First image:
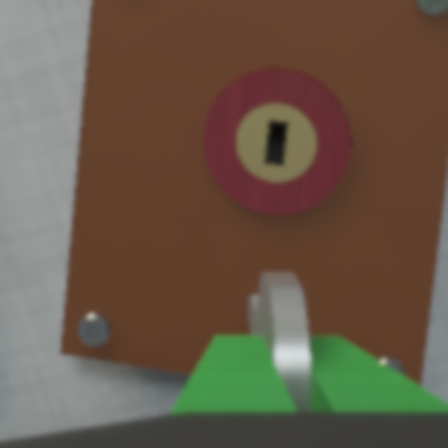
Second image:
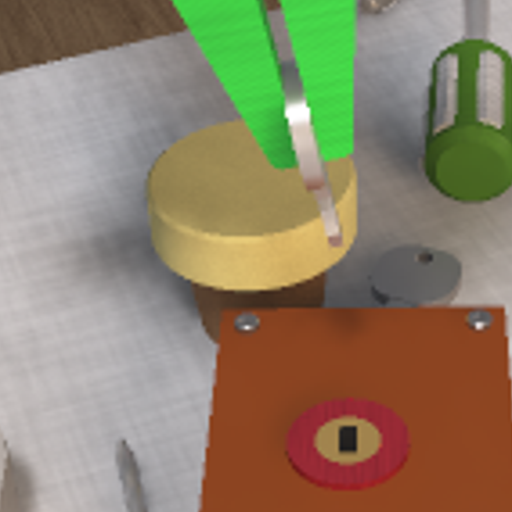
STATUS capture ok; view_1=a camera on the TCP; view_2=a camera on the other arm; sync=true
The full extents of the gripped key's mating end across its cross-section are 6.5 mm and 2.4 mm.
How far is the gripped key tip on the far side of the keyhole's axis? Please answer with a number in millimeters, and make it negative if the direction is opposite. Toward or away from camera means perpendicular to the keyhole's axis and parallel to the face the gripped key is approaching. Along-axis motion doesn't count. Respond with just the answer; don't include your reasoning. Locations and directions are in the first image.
11.6

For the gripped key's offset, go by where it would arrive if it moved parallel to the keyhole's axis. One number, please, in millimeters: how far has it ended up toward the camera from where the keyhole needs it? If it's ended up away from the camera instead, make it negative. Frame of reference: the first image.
-11.6 mm

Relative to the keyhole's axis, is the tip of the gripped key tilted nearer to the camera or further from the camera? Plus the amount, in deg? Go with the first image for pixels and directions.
Further, 8°

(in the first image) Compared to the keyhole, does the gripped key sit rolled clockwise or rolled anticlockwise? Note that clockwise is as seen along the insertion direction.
Anticlockwise

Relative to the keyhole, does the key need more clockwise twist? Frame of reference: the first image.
Yes.

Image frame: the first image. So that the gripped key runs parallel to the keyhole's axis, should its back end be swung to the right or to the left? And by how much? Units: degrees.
Left, 8°

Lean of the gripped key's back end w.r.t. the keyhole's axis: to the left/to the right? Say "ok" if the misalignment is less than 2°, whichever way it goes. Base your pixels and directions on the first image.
Right
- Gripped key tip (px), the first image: (258, 305)
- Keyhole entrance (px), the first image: (276, 142)
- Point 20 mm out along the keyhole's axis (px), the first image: (268, 178)
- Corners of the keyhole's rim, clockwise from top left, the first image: (268, 119), (288, 121), (284, 166), (263, 163)
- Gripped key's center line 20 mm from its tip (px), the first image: (273, 349)
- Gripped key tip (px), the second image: (336, 242)
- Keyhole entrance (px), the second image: (347, 440)
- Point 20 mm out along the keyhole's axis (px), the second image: (344, 362)
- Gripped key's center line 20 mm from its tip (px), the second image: (315, 163)
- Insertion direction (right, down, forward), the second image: [0.03, 0.84, 0.54]
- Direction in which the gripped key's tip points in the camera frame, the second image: [0.17, 0.75, 0.64]
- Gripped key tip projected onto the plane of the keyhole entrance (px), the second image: (343, 397)
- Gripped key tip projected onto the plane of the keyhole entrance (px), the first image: (274, 215)

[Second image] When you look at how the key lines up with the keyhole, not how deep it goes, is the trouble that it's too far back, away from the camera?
Yes

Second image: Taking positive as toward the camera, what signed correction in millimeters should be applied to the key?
+11.8 mm
